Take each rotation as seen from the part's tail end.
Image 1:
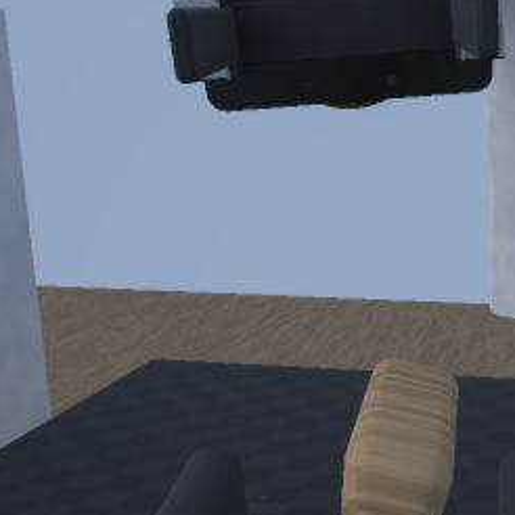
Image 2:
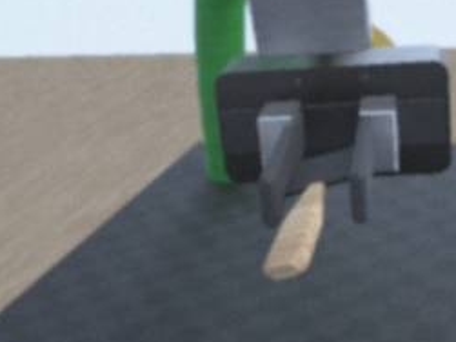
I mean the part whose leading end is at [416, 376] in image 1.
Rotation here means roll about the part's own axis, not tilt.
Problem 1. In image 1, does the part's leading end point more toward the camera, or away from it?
Away

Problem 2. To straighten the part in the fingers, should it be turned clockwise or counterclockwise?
Counterclockwise

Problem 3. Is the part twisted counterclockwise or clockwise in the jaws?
Clockwise
